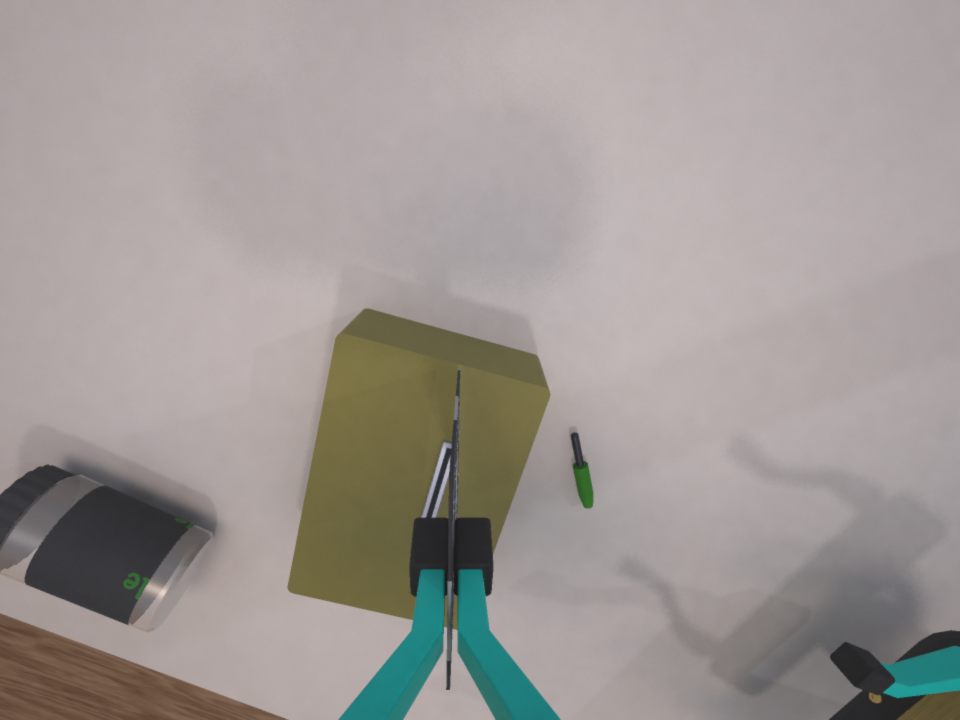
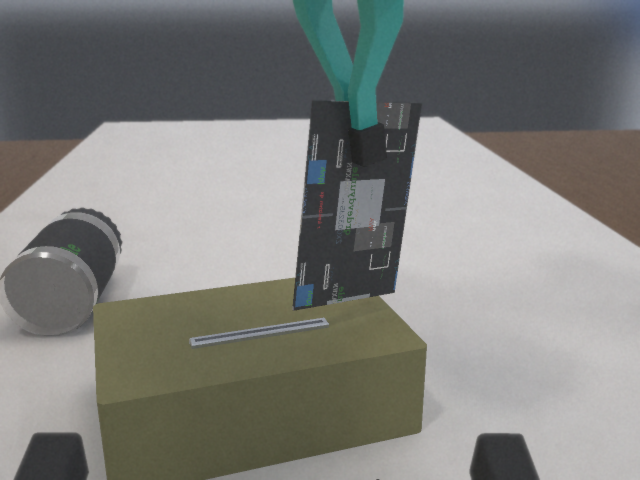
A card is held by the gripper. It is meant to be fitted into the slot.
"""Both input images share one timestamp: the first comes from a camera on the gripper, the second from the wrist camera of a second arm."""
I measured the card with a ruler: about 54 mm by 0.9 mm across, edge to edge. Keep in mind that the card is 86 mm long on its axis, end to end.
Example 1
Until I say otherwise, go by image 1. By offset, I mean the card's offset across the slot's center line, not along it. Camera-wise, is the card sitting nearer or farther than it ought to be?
nearer
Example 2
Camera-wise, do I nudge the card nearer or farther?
farther
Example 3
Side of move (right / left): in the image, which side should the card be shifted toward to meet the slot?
Left
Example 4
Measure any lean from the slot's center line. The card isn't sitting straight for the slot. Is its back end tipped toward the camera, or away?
Toward
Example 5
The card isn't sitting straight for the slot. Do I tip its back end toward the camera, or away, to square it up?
Away
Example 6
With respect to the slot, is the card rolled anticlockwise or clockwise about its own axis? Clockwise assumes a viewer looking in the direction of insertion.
Anticlockwise
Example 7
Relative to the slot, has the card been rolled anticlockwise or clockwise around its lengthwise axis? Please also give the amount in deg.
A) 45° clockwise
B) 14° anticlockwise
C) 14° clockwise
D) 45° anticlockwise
B
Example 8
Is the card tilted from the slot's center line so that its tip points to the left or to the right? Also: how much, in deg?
1° left
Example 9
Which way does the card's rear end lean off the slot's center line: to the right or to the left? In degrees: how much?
1° right
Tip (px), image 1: (458, 437)
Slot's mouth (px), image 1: (432, 503)
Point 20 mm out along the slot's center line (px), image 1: (427, 534)
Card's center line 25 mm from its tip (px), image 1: (456, 465)
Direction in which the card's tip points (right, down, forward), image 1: [-0.02, -0.25, 0.97]
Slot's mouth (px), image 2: (260, 330)
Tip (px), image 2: (345, 301)
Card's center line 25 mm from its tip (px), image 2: (352, 247)
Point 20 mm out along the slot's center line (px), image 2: (259, 287)
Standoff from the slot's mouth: 8 mm
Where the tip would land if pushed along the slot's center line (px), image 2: (345, 318)
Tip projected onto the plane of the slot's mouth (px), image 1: (459, 427)
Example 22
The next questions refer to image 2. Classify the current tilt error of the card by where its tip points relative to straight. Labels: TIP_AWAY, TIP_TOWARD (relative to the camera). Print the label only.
TIP_TOWARD
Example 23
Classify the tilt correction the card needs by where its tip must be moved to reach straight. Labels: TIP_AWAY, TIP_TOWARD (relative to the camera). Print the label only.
TIP_AWAY
